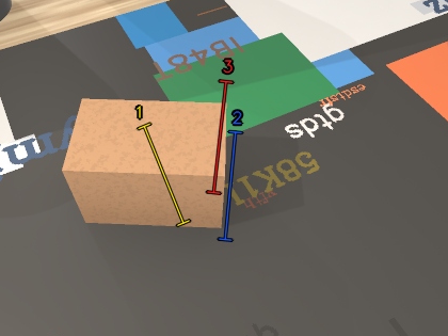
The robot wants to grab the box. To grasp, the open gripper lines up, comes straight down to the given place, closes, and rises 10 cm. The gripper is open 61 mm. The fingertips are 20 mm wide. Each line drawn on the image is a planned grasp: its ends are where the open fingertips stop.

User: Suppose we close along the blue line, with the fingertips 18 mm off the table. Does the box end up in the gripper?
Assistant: Yes
